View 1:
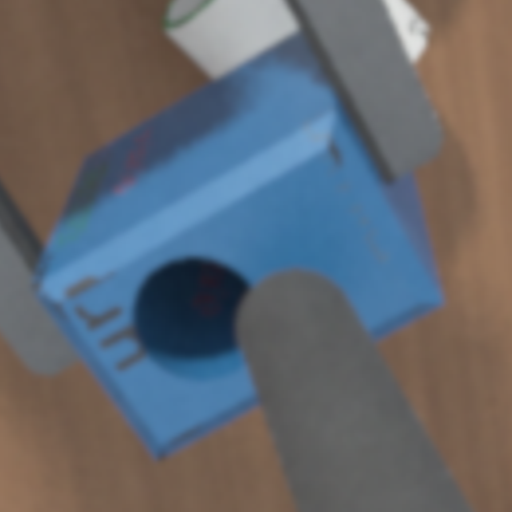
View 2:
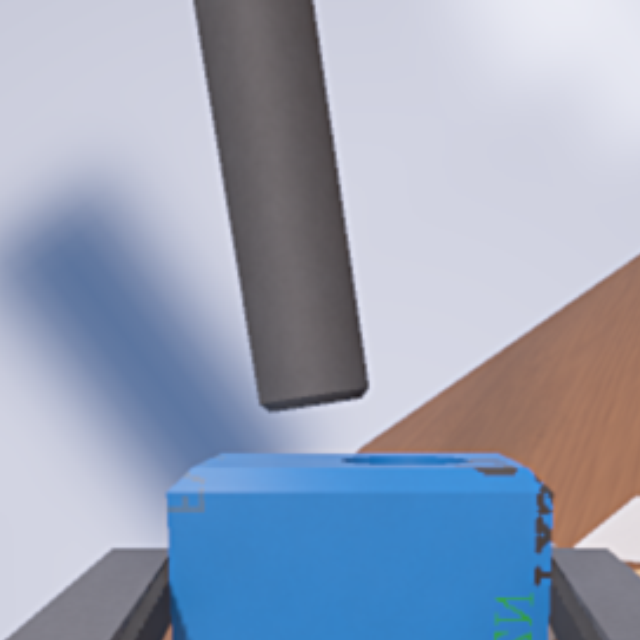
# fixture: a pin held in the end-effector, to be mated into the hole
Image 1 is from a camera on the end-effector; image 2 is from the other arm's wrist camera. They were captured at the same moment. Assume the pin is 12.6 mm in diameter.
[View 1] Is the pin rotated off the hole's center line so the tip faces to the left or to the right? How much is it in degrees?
8 deg left
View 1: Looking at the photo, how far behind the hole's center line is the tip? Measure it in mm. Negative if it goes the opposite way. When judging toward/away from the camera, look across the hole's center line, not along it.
-3
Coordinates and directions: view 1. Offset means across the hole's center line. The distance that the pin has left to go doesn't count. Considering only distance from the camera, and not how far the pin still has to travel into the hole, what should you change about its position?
Move it farther from the camera
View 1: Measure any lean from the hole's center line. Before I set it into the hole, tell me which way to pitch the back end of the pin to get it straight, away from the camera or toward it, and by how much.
Away from the camera by 4°
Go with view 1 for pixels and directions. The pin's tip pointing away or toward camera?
away
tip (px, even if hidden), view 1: (295, 325)
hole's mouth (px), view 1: (198, 320)
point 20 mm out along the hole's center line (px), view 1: (187, 393)
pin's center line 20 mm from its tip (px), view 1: (324, 388)
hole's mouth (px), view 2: (405, 460)
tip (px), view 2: (315, 405)
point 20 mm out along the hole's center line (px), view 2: (406, 269)
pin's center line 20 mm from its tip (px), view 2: (287, 220)
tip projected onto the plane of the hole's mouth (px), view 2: (316, 457)
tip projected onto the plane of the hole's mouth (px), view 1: (295, 306)
